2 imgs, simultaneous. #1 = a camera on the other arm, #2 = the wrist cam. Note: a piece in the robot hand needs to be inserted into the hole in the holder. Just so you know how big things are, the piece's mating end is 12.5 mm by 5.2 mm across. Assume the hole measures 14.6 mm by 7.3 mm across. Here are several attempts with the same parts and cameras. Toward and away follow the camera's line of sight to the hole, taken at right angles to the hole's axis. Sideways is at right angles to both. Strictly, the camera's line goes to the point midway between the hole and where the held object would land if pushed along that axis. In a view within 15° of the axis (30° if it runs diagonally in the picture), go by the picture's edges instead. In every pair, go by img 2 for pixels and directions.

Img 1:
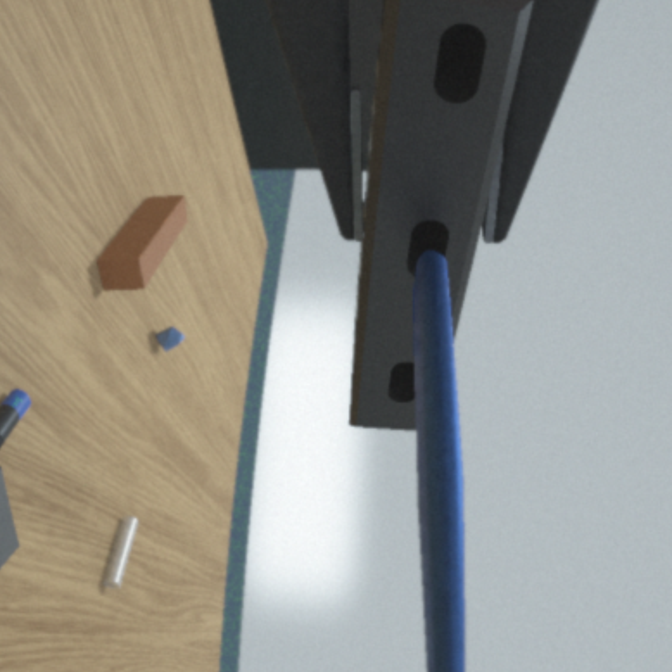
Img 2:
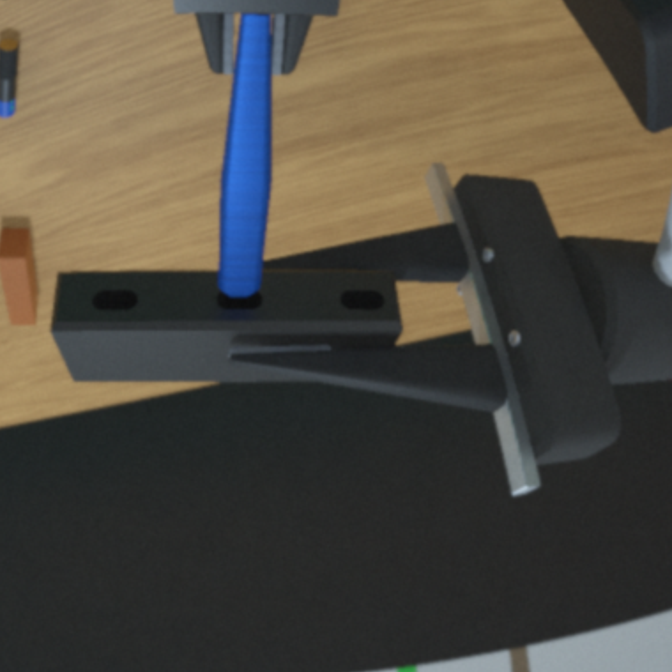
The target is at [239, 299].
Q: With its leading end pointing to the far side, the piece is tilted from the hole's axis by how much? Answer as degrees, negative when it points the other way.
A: 0
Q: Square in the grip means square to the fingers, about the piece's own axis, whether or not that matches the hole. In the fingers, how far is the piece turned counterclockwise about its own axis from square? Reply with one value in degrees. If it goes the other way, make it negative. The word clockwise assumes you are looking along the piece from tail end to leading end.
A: 0
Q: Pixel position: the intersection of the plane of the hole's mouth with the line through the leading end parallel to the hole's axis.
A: [238, 299]
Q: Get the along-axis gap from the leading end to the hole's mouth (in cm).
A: 0.47 cm

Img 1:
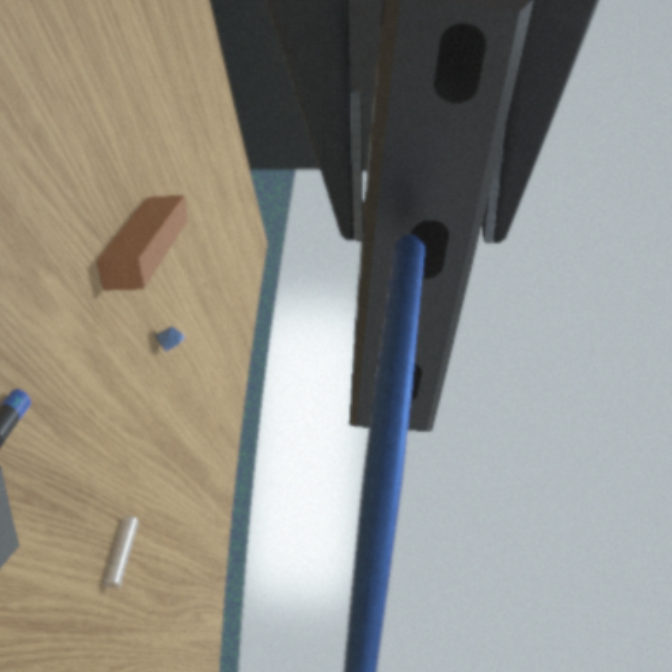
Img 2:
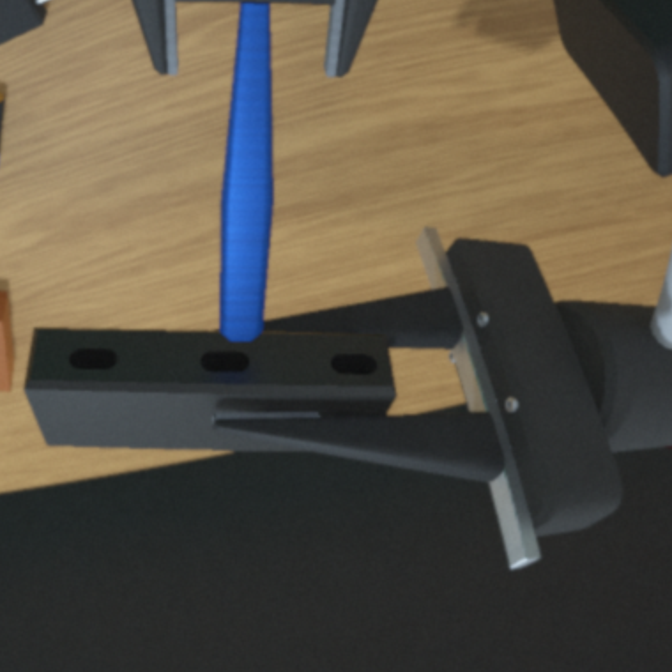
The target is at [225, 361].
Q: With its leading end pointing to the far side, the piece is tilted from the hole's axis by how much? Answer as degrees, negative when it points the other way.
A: -4
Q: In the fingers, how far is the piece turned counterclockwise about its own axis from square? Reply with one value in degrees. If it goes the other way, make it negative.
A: 0
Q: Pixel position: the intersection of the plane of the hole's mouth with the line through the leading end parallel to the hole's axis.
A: [239, 349]
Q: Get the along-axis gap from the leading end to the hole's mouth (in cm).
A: 0.65 cm

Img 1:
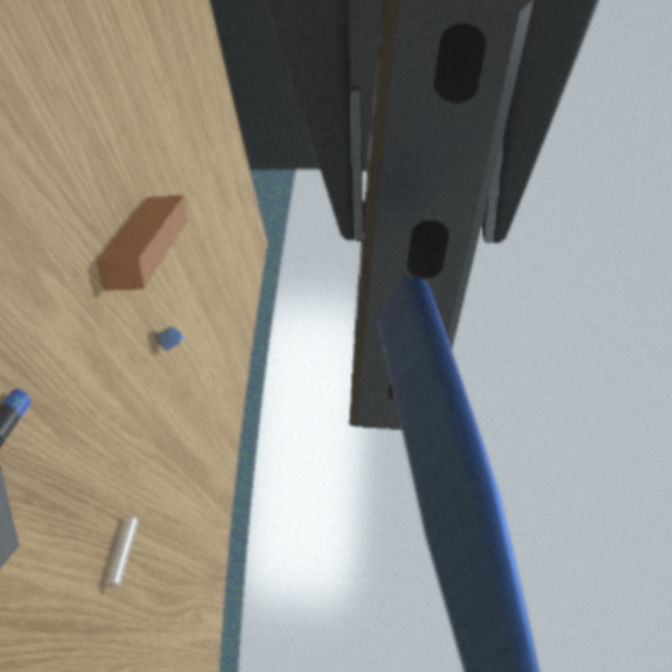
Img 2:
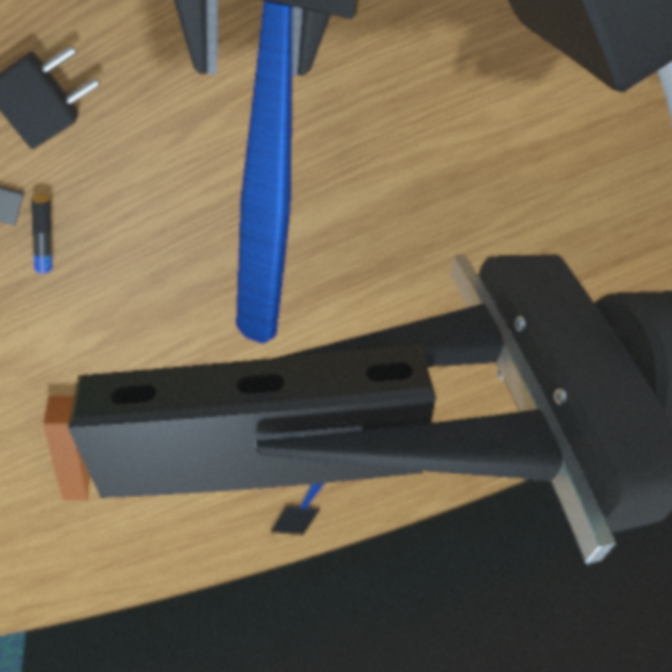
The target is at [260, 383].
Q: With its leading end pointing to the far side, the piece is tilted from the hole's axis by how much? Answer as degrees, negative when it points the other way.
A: 8
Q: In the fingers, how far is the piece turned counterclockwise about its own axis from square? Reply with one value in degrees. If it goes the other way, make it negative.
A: -26
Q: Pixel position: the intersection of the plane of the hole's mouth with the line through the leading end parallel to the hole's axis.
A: [259, 370]
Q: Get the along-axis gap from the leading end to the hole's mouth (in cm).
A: 1.39 cm

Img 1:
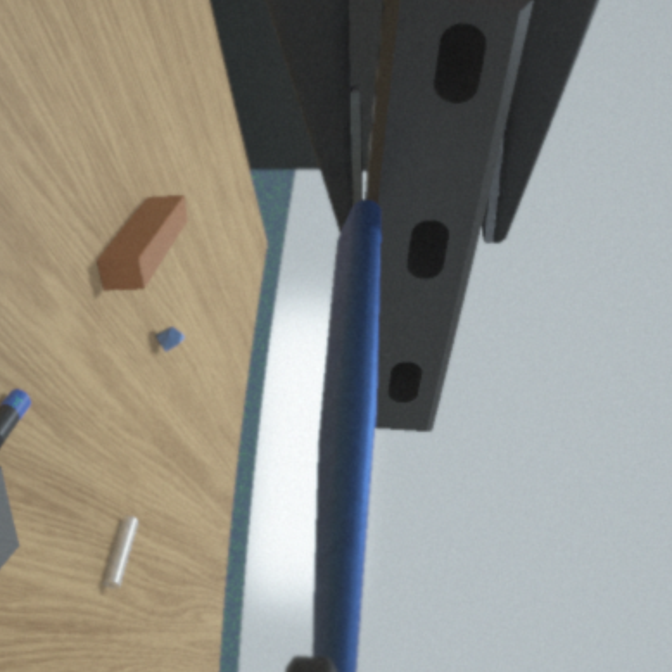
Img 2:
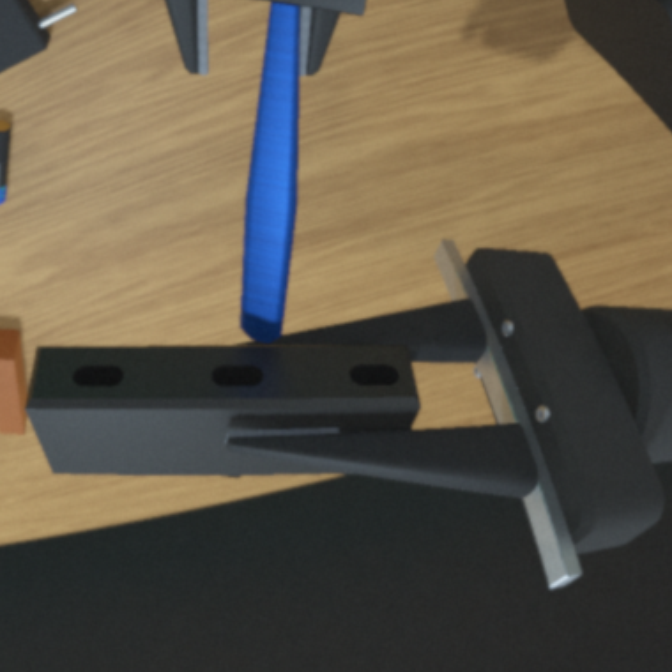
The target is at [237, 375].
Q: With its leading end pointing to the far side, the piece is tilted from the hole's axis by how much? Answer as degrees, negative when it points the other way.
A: 0
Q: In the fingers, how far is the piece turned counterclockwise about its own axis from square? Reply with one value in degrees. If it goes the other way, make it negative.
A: -18
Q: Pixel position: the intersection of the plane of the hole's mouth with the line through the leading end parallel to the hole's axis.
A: [260, 337]
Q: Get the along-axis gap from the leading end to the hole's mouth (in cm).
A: 0.02 cm

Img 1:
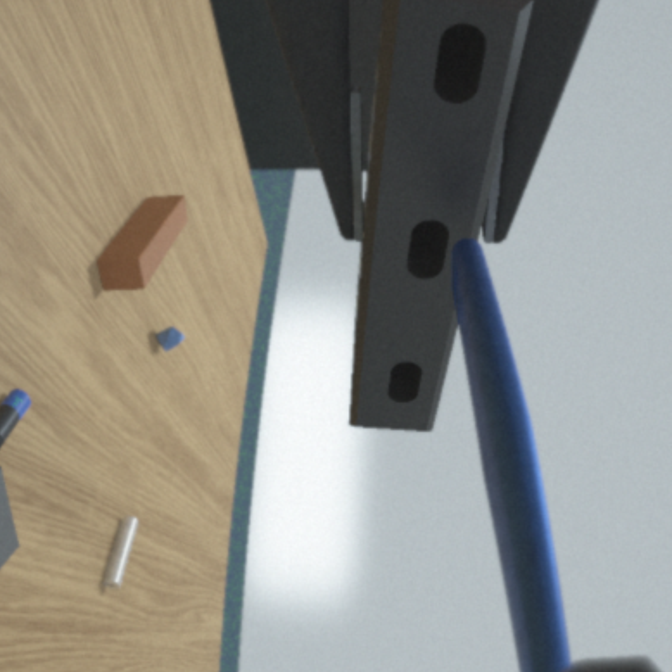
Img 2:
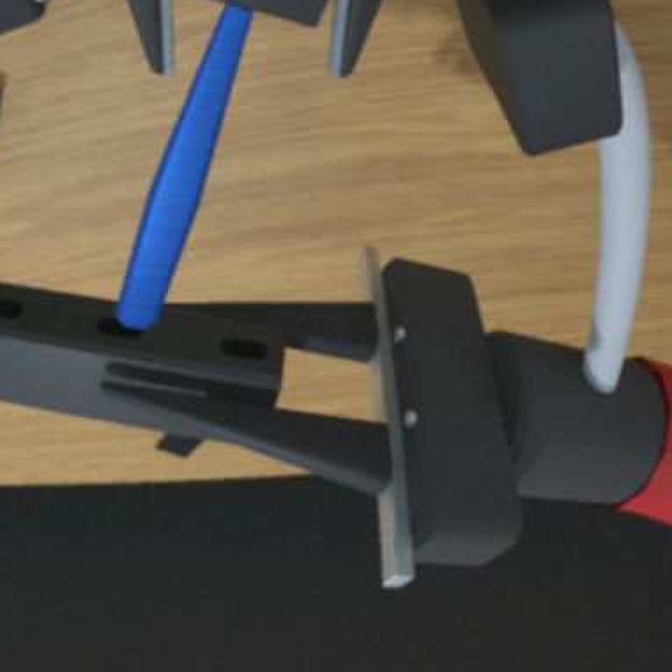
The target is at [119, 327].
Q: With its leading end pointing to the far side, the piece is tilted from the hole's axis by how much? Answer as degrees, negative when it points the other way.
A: 2
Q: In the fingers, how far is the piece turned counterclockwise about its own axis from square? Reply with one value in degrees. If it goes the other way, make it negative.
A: 0
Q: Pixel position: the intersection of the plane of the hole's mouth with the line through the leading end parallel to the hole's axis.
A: [134, 344]
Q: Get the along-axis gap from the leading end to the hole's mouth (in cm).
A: 1.02 cm

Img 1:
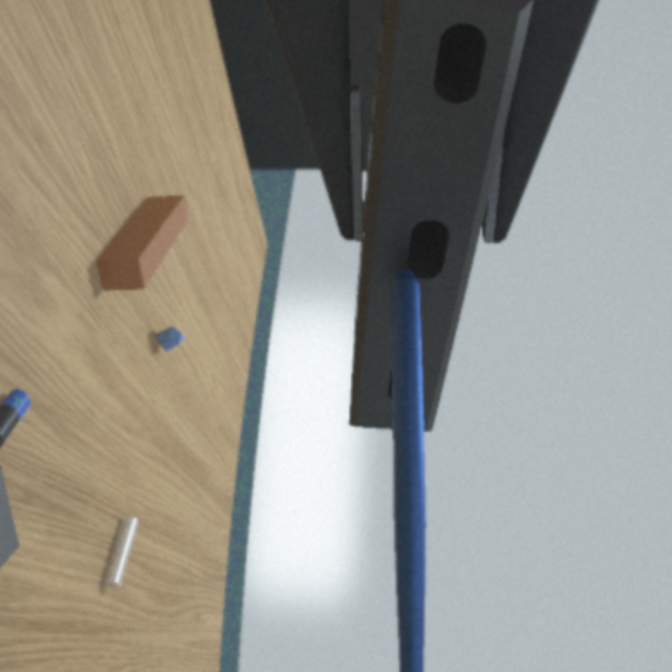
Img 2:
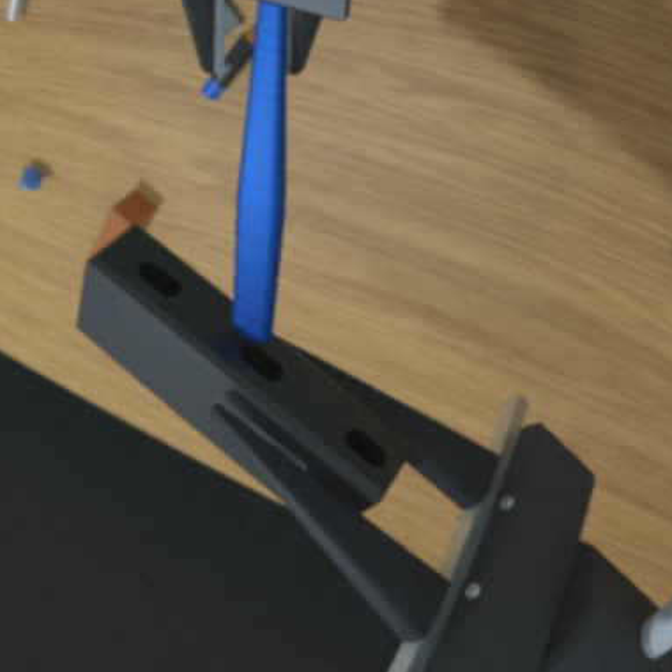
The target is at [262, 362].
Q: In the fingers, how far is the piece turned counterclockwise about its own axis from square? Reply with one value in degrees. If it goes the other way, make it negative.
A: -32
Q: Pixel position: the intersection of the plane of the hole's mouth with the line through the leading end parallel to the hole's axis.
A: [250, 339]
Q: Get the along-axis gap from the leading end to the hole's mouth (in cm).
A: 0.12 cm
